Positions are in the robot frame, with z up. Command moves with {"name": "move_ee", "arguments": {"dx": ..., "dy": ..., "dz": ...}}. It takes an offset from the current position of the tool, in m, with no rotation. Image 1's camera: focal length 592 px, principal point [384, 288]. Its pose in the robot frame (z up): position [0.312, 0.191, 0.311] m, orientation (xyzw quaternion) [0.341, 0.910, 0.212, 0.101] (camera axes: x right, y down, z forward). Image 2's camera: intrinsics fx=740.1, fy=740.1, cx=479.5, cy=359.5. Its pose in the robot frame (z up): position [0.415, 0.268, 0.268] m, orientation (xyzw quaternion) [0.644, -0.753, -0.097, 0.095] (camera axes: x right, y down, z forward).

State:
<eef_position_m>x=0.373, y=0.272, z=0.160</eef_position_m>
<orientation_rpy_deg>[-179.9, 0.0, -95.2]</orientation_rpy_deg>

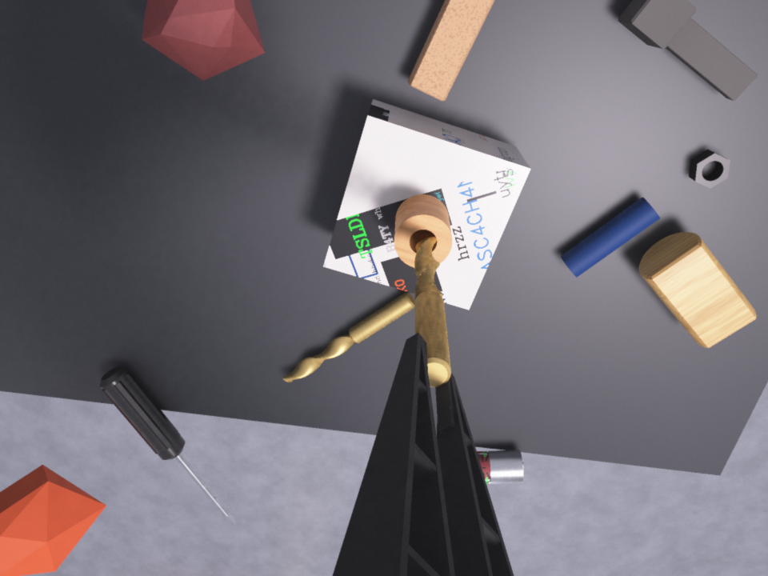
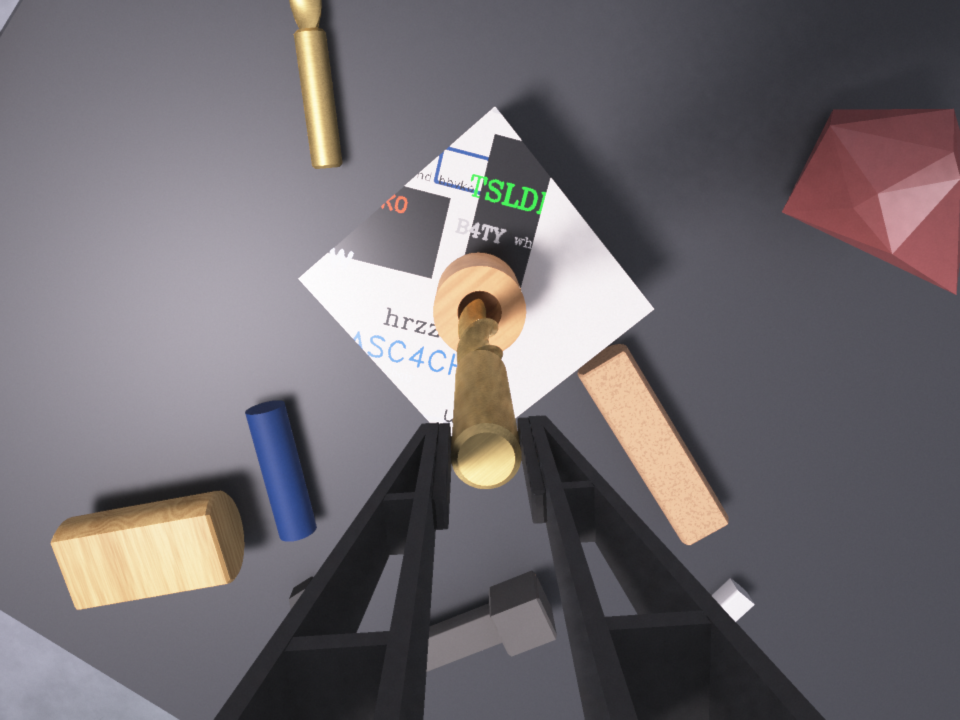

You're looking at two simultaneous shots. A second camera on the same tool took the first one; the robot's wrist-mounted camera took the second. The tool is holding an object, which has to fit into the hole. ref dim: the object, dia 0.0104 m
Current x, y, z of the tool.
x=0.373, y=0.272, z=0.160

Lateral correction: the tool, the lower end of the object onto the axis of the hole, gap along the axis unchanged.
{"name": "move_ee", "arguments": {"dx": 0.001, "dy": -0.001, "dz": 0.000}}

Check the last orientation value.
[-179.9, 0.0, -95.2]
